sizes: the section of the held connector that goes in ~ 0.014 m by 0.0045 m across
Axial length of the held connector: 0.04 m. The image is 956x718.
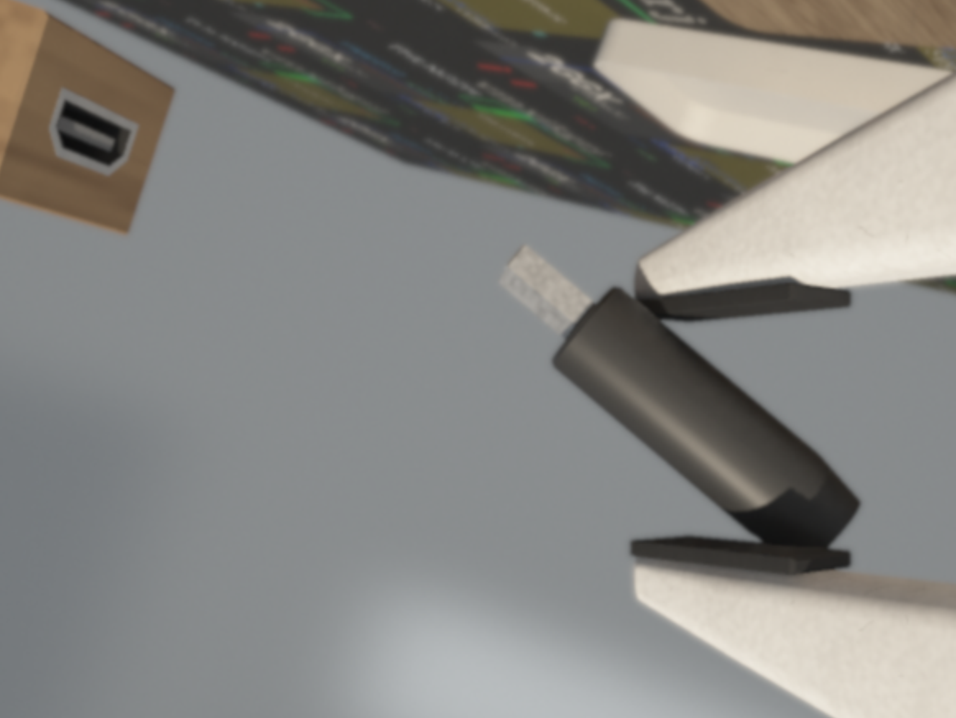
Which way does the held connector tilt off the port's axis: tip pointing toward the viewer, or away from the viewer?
Toward

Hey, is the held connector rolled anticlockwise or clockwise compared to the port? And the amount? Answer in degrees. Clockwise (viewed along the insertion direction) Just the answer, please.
Clockwise, 0.6°

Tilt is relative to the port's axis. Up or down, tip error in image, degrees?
Up 20.5°

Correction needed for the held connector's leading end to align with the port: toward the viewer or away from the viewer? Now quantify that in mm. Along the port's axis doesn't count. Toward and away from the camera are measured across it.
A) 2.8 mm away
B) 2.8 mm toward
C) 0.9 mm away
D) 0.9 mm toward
A

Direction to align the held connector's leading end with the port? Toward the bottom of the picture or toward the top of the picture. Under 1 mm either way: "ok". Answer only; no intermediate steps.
Down

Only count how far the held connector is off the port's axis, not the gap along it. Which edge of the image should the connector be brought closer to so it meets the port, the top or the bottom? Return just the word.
bottom

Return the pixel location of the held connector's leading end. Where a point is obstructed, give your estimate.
(516, 268)

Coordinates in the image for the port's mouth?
(93, 136)

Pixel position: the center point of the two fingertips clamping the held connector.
(658, 428)

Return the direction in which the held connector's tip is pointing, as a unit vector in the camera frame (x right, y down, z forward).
[-0.76, -0.65, 0.05]

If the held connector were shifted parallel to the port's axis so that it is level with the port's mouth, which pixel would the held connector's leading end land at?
(83, 116)

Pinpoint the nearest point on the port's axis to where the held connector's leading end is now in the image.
(515, 285)

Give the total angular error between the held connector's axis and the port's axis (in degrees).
20.6°
